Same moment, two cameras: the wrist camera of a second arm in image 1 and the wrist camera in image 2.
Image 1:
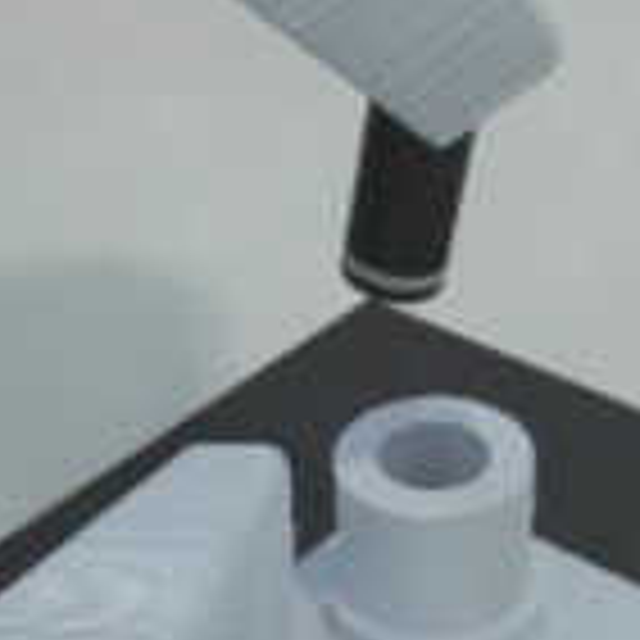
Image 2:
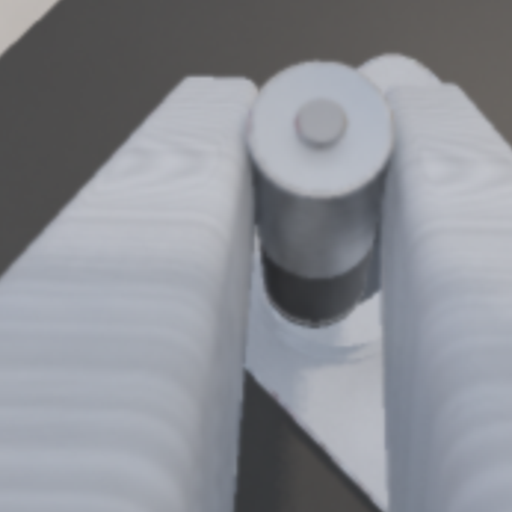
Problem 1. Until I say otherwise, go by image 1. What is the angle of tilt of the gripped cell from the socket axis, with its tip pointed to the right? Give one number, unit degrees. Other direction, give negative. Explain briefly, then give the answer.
Tip at (391, 278)
10 mm back along its center line: (408, 189)
If it were straight, that would be at (387, 188)
The difference has a component of 20.9 px to the right
At about 10.43 px/mm, that's 20.9 / 10.43 = 2.0 mm
Its rear end leans asin(2.0 / 10) = 12° that way, so its tip points to the left
Answer: -12

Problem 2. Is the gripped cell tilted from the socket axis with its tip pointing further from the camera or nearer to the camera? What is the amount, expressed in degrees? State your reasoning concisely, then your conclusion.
Tip at (391, 278)
10 mm back along its center line: (408, 189)
If it were straight, that would be at (387, 188)
The difference has a component of 0.2 px further from the camera
At about 5.0 px/mm, that's 0.2 / 5.0 = 0.0 mm
Its rear end leans asin(0.0 / 10) = 0° that way
Answer: 0 degrees

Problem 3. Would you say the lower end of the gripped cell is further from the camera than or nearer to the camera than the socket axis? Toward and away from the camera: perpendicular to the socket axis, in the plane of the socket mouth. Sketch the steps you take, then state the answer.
Tip at (391, 278), socket at (433, 454)
Gap along the axis ≈ 20.1 mm
Pushed straight in, it lands at (397, 440)
Its miss has a component of 15.2 px further from the camera
Scale that way ≈ 5.6 px/mm
Offset = 15.2 / 5.6 = 2.7 mm
Answer: Further

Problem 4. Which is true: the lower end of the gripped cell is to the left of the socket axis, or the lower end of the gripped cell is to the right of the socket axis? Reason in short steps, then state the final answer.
Tip at (391, 278), socket at (433, 454)
Gap along the axis ≈ 20.1 mm
Pushed straight in, it lands at (397, 440)
Its miss has a component of 35.3 px to the left
Scale that way ≈ 9.4 px/mm
Offset = 35.3 / 9.4 = 3.8 mm
Answer: Left
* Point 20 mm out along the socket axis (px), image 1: (429, 292)
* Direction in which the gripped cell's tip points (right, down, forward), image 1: [-0.21, 0.77, 0.61]
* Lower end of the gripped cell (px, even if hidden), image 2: (314, 277)
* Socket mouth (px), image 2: (341, 255)
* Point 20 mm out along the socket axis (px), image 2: (344, 243)
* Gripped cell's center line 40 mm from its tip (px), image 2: (320, 146)
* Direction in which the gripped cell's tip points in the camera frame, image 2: [-0.01, 0.34, 0.94]
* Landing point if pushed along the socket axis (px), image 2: (315, 284)

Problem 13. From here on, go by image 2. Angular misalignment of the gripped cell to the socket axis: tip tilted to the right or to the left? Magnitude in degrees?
Left, 1 degree
